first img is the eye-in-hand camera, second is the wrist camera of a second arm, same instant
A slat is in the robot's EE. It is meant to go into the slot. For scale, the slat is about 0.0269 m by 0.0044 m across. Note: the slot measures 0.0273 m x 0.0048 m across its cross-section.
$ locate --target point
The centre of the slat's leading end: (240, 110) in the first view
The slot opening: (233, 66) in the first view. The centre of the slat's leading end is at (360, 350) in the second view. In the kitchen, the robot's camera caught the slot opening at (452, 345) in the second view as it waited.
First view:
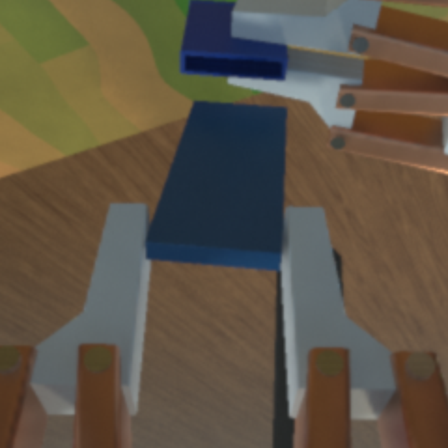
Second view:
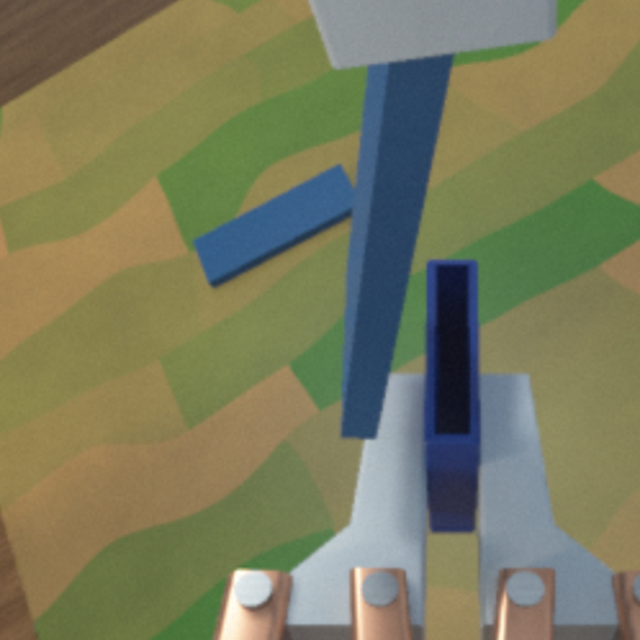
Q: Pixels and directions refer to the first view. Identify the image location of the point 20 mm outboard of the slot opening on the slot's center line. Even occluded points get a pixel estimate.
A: (230, 106)
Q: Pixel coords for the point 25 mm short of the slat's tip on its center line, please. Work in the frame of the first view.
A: (232, 149)
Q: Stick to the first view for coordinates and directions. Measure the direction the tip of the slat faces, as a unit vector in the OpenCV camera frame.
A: [0.10, -0.59, 0.80]
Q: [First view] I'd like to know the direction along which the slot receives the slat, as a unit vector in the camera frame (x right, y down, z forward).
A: [0.05, -0.73, 0.68]
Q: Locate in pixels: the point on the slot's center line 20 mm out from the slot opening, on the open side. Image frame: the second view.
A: (452, 248)
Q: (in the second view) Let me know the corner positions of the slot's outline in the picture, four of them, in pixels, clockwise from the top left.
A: (435, 265), (469, 265), (470, 435), (433, 435)
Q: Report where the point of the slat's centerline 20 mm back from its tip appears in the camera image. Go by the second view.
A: (375, 244)
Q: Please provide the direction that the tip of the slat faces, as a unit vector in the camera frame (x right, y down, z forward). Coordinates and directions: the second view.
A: [-0.18, 0.49, 0.85]
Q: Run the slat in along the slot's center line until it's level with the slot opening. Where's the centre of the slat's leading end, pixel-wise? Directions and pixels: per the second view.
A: (362, 363)
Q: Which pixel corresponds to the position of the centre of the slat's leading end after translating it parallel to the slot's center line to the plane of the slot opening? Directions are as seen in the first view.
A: (240, 104)
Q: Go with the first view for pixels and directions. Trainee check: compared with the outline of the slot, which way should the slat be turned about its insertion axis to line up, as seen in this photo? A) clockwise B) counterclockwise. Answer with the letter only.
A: A
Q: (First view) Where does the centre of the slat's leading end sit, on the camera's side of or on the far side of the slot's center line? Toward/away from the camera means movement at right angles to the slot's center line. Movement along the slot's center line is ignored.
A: Far side
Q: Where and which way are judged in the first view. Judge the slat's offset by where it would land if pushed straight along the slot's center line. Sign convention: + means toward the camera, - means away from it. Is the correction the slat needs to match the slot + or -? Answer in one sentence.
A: The correction is +.
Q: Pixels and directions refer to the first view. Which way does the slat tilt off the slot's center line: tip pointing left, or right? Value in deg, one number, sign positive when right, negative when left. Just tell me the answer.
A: +3
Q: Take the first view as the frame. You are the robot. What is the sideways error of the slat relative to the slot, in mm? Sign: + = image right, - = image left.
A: +2.6 mm
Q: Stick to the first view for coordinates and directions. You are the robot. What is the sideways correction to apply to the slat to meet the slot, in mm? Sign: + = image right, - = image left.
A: -2.6 mm
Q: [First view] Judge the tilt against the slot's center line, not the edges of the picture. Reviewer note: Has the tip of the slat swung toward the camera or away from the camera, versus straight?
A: The tip has swung 10° away from the camera.
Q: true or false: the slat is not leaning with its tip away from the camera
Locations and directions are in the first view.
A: false
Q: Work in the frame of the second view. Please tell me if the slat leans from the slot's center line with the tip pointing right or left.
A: Left
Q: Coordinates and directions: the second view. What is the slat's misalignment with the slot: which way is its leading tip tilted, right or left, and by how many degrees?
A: Left, 10 degrees
